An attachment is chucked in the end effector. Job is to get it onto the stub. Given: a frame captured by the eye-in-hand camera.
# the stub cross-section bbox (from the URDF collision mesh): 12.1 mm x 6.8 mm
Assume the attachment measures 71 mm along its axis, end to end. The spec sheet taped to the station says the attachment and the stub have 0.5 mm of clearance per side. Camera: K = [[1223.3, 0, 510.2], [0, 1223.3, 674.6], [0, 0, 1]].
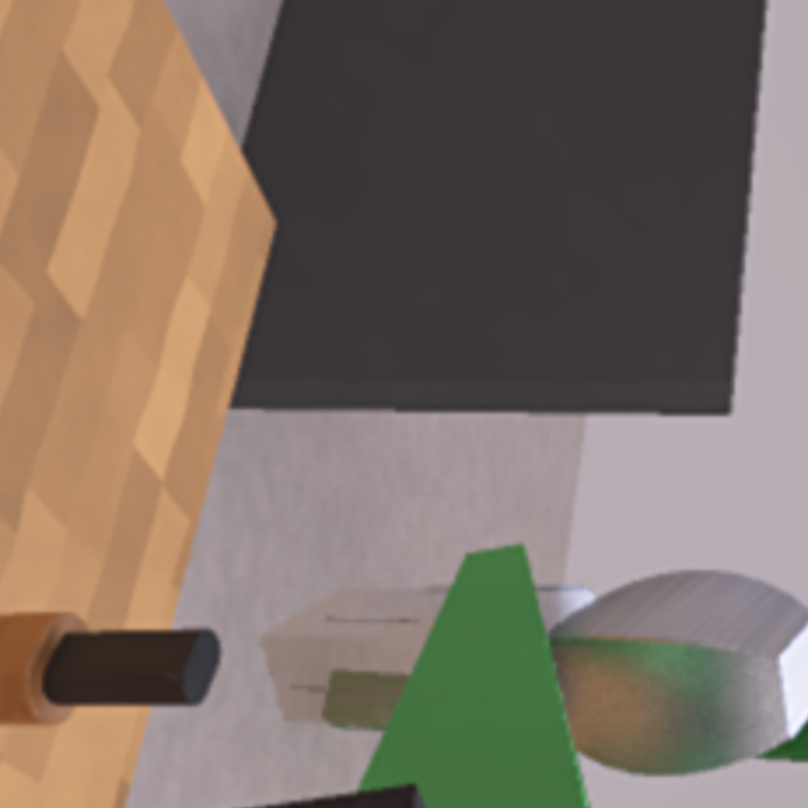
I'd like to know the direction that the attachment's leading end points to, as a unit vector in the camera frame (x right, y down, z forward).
[-0.83, -0.04, 0.56]

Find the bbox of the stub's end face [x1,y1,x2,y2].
[182, 628, 221, 705]

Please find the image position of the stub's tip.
x=202, y=666

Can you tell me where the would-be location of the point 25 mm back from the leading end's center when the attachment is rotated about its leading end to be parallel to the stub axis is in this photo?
x=485, y=651

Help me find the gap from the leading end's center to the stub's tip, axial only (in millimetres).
16.8

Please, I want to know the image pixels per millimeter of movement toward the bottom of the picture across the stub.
7.1

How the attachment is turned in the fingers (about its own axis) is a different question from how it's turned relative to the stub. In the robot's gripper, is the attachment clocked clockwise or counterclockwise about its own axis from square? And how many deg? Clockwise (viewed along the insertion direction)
16 degrees clockwise

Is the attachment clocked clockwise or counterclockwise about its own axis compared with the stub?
clockwise

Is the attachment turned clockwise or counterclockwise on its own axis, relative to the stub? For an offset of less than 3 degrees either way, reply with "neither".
clockwise

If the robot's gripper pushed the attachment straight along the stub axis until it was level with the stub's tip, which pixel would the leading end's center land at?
x=208, y=654

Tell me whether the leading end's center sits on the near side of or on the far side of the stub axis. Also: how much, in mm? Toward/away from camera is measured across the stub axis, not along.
1.4 mm to the far side

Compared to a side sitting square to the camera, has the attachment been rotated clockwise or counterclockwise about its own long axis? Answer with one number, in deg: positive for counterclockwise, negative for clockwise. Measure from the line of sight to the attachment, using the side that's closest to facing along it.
25

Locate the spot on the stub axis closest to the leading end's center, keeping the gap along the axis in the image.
x=309, y=665

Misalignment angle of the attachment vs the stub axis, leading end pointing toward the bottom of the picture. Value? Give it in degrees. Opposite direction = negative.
-3

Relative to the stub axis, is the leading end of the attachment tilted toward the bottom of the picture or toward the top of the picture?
up

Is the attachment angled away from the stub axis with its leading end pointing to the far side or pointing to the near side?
far side

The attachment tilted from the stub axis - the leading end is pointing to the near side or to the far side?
far side

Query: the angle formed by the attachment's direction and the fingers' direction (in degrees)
63

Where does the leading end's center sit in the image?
x=314, y=653
